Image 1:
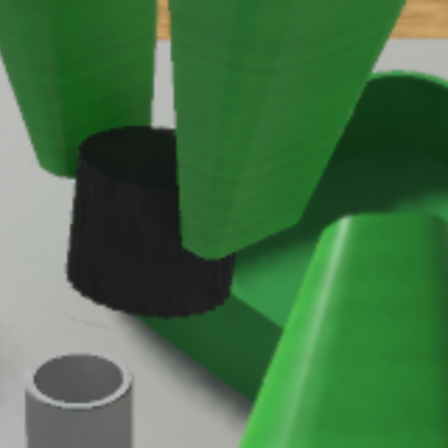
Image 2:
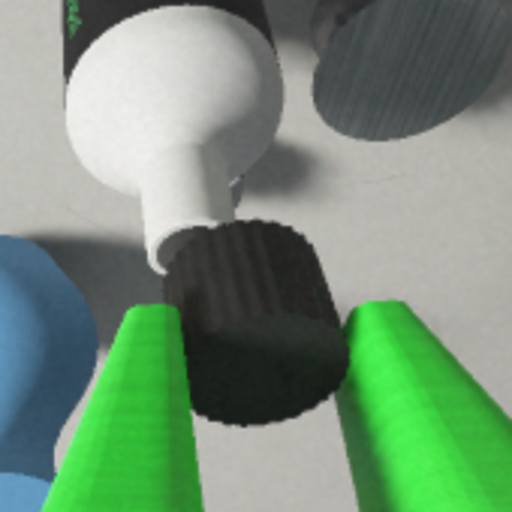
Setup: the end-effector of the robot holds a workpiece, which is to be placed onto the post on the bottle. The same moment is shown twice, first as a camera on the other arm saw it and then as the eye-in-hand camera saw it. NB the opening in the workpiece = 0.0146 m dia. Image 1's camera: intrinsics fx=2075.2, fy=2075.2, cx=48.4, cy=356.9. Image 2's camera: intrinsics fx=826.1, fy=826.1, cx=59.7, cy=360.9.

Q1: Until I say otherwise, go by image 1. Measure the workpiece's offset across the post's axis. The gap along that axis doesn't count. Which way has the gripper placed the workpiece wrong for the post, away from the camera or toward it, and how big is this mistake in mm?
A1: Away from the camera, 2.6 mm.

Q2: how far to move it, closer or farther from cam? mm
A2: closer, 2.6 mm

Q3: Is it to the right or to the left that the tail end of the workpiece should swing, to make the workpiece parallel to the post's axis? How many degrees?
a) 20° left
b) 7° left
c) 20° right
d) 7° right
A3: b

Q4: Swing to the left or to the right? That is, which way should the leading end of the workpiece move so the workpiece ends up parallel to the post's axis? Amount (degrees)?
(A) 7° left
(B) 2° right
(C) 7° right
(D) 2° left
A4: C

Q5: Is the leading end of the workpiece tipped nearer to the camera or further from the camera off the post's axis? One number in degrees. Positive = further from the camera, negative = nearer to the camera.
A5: -6

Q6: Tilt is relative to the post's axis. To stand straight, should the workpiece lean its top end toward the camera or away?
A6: toward
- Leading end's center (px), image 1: x=148, y=281
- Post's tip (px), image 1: x=78, y=378
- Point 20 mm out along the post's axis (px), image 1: x=75, y=230
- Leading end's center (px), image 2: x=239, y=280
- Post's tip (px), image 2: x=194, y=252
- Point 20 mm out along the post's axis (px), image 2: x=211, y=372
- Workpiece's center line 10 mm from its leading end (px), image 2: x=253, y=339
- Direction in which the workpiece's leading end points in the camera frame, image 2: [-0.02, -0.74, 0.67]
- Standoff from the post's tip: 11.7 mm
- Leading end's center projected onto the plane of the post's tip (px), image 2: x=227, y=211
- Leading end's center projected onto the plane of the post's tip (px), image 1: x=148, y=365

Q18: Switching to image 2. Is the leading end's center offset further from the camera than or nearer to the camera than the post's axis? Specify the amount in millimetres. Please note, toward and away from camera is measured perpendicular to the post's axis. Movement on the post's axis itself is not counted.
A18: Nearer, 6.9 mm
